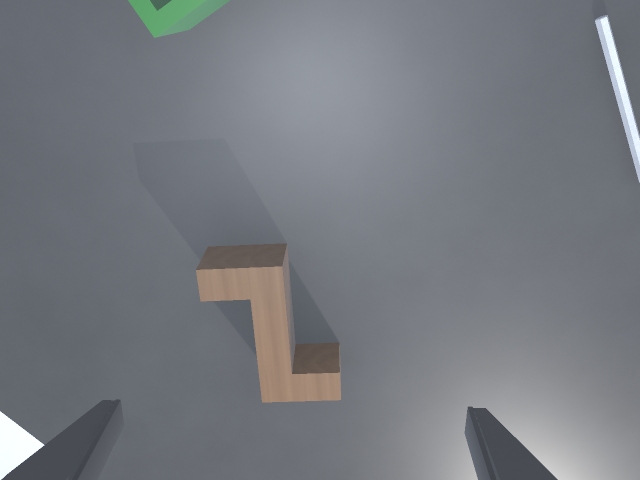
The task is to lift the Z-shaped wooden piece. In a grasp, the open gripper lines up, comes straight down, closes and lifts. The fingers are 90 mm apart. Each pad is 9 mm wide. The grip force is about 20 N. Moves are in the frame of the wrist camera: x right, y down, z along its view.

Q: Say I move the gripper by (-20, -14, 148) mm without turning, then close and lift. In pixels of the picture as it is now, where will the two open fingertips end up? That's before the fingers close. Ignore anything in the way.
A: (179, 302) and (356, 305)

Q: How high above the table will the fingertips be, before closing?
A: 13 mm

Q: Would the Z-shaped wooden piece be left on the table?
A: No
